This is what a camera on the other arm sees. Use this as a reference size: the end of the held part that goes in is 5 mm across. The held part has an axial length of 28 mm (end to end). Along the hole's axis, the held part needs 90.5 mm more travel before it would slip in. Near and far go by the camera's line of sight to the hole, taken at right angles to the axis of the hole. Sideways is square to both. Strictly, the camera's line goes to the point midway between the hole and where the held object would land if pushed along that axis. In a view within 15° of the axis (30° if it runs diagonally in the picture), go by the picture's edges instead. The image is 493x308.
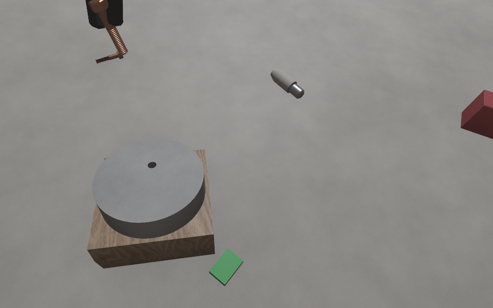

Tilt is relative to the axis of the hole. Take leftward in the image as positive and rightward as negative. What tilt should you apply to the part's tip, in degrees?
13°
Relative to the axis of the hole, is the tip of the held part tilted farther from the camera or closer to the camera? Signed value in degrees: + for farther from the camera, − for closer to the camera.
-6
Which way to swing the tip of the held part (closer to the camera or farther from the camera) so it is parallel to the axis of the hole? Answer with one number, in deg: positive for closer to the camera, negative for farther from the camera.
-6
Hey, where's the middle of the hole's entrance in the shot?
(152, 165)
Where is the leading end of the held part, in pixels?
(123, 52)
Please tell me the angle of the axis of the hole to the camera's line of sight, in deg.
44
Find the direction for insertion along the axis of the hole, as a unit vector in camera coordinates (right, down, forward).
[-0.04, 0.70, 0.72]
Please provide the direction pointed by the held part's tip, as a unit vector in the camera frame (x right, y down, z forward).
[0.21, 0.70, 0.69]
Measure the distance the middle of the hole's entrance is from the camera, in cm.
25.1 cm
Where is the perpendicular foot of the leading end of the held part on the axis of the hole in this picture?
(123, 52)
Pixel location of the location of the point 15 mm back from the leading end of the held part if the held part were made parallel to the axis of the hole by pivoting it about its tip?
(117, 25)
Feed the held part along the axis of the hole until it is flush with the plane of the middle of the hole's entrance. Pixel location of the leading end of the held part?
(152, 165)
